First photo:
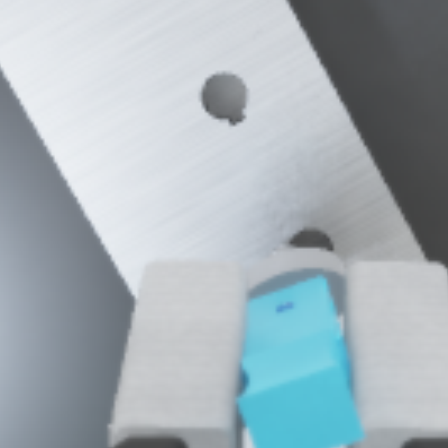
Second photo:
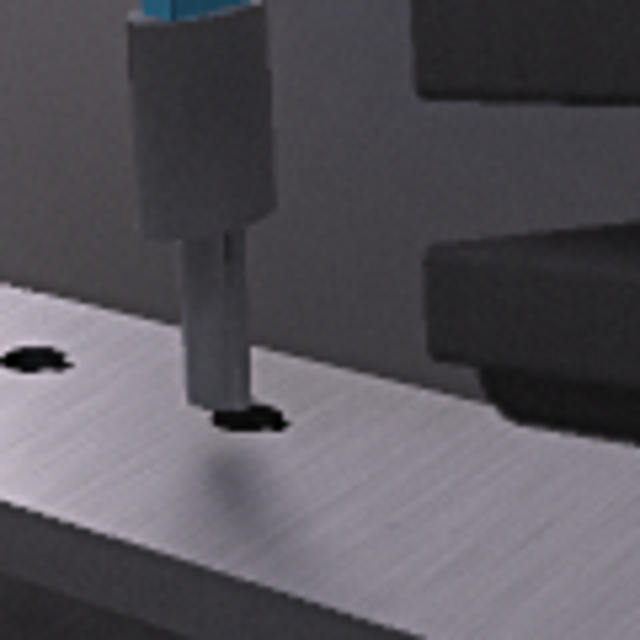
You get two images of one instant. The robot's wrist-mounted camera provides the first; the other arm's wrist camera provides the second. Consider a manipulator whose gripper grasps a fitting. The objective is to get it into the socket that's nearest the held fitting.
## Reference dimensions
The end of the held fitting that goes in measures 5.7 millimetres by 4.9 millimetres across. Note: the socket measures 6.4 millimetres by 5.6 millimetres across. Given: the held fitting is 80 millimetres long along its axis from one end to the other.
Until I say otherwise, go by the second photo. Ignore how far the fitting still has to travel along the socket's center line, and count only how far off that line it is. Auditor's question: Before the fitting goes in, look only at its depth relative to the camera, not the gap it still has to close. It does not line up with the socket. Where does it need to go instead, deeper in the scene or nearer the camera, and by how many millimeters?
Deeper in the scene, 2.4 mm

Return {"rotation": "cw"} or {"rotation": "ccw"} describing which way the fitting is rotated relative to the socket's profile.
{"rotation": "cw"}

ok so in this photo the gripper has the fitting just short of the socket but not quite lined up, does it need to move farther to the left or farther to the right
farther to the right

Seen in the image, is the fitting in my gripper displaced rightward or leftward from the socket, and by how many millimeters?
Leftward, 2.3 mm

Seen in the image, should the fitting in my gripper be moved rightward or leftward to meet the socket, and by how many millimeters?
Rightward, 2.3 mm
